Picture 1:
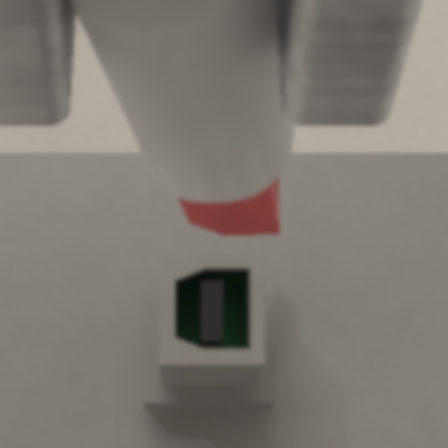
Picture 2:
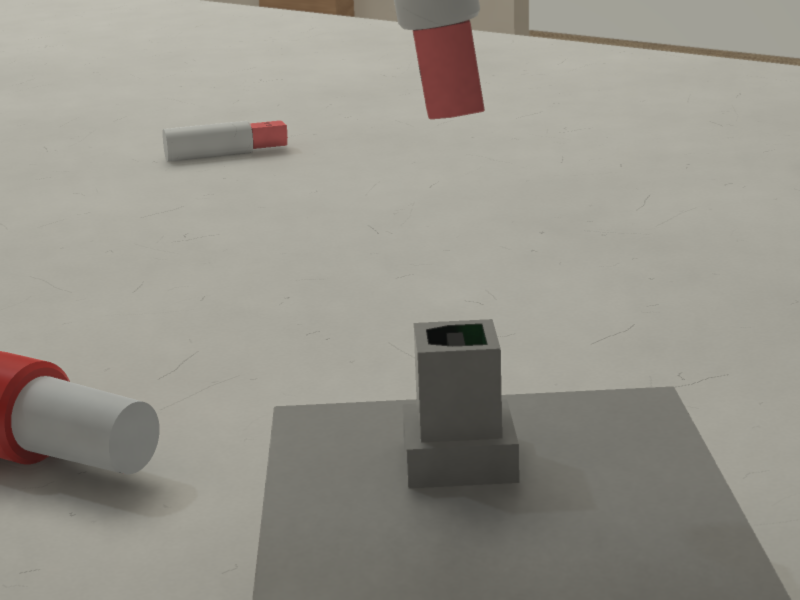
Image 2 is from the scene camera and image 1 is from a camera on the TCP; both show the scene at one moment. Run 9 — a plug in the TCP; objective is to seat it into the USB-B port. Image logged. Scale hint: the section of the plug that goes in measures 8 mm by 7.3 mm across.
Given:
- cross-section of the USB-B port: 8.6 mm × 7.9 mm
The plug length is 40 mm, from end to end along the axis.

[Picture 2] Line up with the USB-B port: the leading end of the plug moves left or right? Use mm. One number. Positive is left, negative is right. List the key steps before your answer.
Tip at (455, 110), USB-B port at (455, 335)
Gap along the axis ≈ 30.4 mm
Pushed straight in, it lands at (461, 328)
Its miss has a component of 5.4 px right
Scale that way ≈ 7.31 px/mm
Offset = 5.4 / 7.31 = 0.7 mm
Answer: 0.7

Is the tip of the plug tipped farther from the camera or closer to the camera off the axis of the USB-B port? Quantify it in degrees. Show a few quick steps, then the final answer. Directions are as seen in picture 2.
If it were straight, the plug would be seen about 78° from end-on
It's seen about 77° from end-on
Its upper end leans 78 - 77 = 1° closer to the camera, so its tip points farther from the camera
Answer: 1 degree farther

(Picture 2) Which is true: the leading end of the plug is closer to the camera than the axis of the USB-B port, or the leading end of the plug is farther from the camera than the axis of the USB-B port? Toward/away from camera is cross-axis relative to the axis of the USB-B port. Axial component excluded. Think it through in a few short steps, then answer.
Picture 2: tip at (455, 110), USB-B port at (455, 335)
Picture 1: tip at (234, 188), USB-B port at (212, 308)
Let g be the gap along the axis, d the offset away from picture 2's camera, and s the offset to the right in picture 2
s ≈ 0.7 mm
In picture 2 it looks 29.5 mm out along the axis: 0.94 g + 0.34 d = 29.5
In picture 1 it looks 9.7 mm out along the axis: 0.23 g + 0.97 d + 0.06 s = 9.7
Solving: g = 30.4 mm, d = 2.8 mm
Answer: Farther

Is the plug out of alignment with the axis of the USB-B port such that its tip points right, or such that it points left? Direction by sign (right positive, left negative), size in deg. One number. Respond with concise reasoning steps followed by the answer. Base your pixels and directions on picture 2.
Tip at (455, 110)
10 mm back along its center line: (442, 35)
If it were straight, that would be at (452, 34)
The difference has a component of 10.6 px left
At about 7.75 px/mm, that's 10.6 / 7.75 = 1.4 mm
Its upper end leans asin(1.4 / 10) = 8° that way, so its tip points right
Answer: 8
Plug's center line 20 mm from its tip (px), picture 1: (206, 89)
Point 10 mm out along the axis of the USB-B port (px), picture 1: (215, 284)
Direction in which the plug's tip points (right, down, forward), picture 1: [0.14, 0.03, 0.99]
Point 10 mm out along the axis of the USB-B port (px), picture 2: (453, 265)
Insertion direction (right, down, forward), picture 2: [0.04, 0.95, 0.32]
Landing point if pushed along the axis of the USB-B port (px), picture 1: (220, 283)

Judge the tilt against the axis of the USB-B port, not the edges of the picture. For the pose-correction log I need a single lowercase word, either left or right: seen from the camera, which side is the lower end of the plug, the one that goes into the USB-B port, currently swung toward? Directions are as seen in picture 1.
right

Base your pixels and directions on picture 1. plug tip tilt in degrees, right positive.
8
